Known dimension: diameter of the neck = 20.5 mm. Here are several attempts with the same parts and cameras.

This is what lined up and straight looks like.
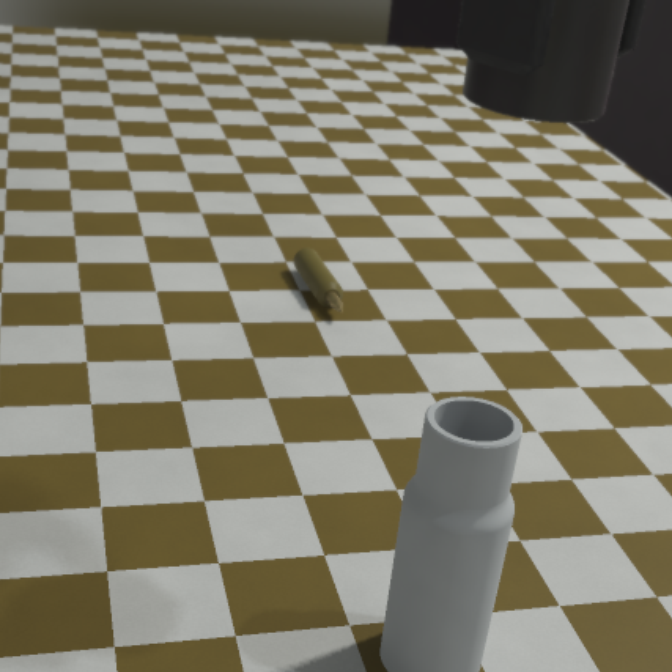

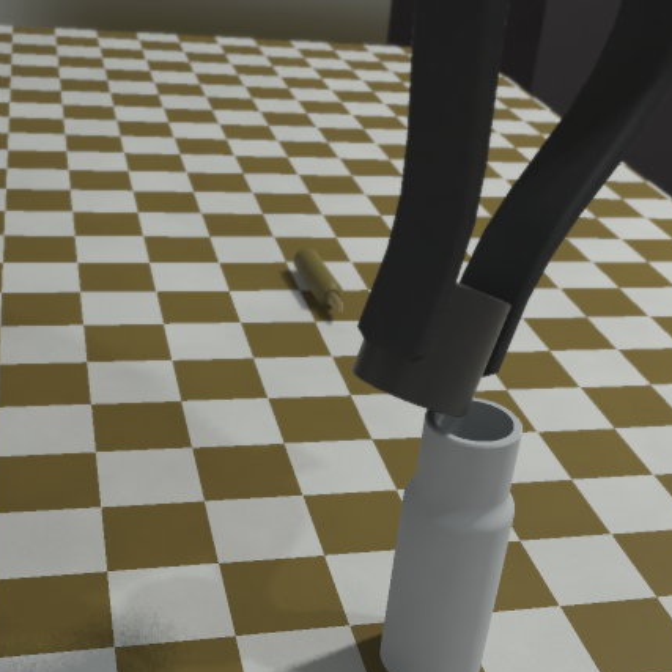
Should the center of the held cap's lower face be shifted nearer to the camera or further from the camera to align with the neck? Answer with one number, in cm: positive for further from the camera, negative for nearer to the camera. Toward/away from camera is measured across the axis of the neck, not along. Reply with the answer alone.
0.25

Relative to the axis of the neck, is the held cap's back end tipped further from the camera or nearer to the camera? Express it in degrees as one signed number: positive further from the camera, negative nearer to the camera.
20.9

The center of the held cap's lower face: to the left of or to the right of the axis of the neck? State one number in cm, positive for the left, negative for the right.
1.42

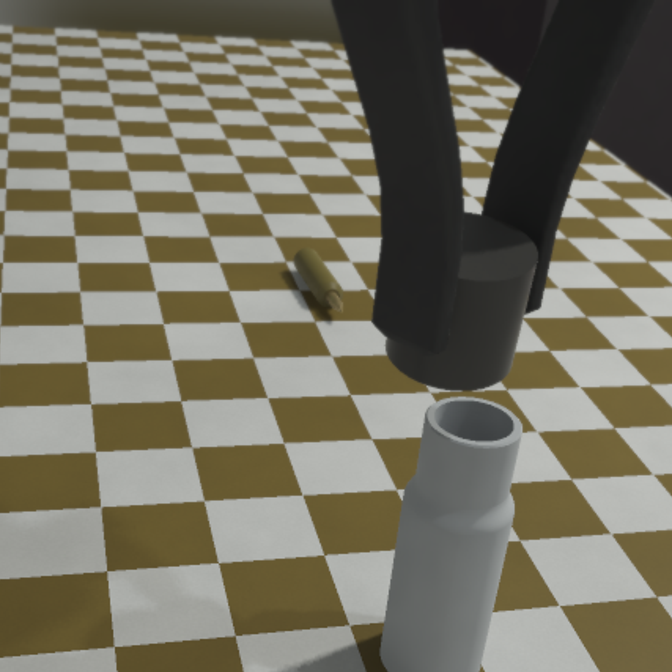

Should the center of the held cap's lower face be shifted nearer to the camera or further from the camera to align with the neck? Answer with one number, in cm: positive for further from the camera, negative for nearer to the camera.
0.56

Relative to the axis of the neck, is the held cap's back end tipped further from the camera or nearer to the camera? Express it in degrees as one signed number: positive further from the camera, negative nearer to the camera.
-7.6

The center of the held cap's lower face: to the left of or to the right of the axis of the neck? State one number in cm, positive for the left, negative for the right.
0.74

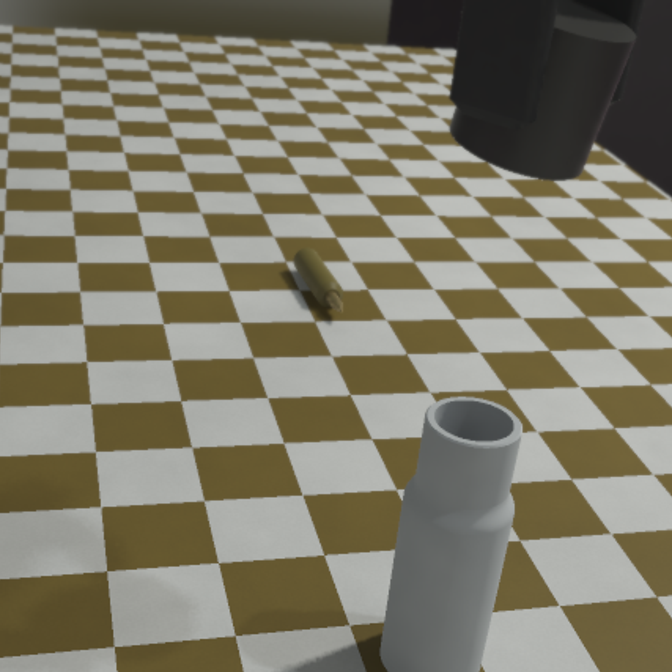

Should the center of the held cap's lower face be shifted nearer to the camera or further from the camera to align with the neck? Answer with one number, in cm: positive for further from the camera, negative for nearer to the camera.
0.09

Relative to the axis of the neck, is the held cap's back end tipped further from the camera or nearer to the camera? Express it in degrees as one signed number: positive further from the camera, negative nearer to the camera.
-2.5

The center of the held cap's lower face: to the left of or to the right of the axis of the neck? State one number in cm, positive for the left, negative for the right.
0.15

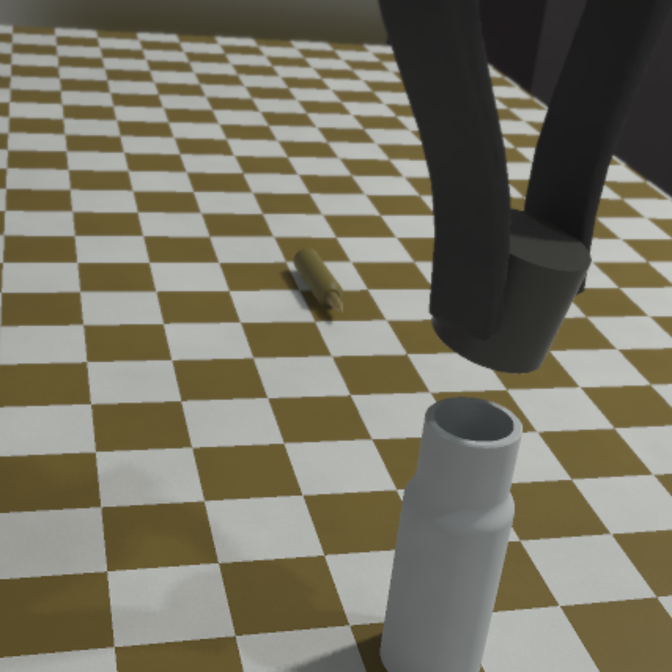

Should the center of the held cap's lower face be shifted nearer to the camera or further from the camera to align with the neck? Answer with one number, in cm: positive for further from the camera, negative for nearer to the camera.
-1.04

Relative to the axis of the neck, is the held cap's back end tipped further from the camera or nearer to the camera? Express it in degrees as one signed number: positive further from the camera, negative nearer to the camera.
-1.5
